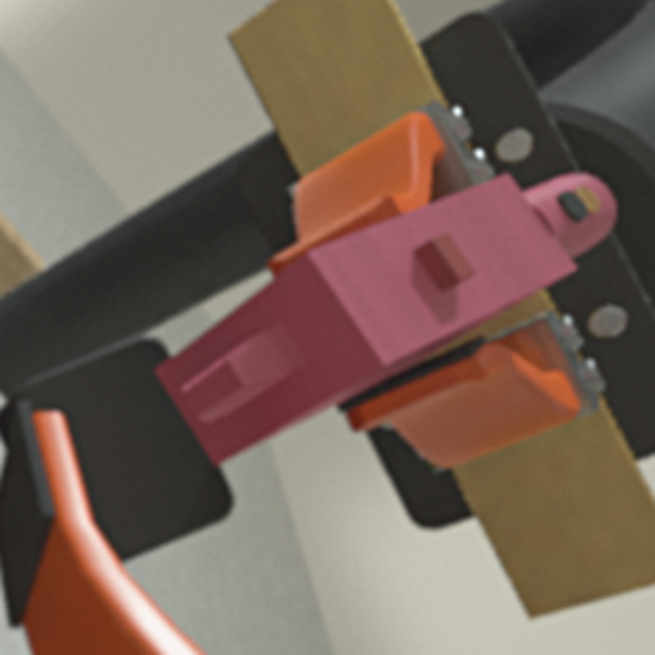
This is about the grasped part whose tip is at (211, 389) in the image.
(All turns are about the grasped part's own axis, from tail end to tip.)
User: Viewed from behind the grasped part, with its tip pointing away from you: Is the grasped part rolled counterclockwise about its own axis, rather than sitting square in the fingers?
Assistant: no
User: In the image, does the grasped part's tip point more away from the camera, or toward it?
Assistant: toward
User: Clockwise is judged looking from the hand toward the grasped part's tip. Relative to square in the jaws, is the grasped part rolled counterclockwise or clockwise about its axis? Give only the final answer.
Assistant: clockwise
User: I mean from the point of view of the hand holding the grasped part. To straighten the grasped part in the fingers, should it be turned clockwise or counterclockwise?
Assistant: counterclockwise
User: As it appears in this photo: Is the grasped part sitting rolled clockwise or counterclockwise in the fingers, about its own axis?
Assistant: counterclockwise
